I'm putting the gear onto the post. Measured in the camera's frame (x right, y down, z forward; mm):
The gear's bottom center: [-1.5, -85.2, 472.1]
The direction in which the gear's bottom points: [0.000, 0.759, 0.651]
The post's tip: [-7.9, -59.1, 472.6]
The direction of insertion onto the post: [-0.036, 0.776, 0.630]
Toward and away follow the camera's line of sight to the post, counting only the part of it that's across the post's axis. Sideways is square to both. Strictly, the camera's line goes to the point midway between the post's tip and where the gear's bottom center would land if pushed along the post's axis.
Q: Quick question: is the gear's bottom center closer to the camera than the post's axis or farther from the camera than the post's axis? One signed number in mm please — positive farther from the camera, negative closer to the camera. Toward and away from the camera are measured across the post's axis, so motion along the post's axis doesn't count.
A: 16.2
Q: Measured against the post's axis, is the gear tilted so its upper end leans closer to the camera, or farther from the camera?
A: Closer
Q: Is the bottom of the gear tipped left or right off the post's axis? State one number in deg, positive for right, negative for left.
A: 2.0
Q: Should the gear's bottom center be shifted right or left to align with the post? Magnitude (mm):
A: Left, 5.6 mm
